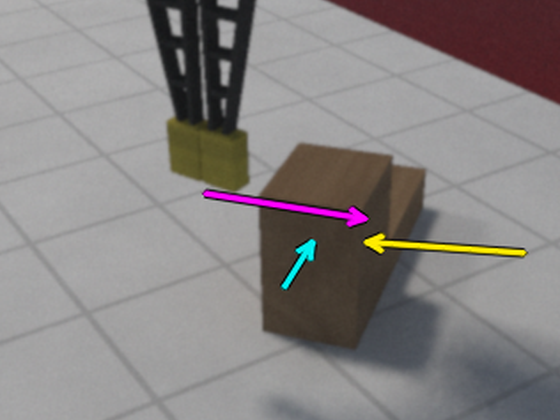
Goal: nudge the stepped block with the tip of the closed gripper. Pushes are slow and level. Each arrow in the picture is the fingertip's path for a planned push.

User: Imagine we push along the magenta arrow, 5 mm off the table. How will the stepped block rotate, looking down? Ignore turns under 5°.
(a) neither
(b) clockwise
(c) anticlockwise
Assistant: b

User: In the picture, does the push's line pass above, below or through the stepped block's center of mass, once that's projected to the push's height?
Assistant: Above it

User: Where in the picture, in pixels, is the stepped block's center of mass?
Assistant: [341, 234]

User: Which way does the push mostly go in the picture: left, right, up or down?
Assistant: right

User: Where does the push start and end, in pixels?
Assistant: From [206, 193] to [364, 218]
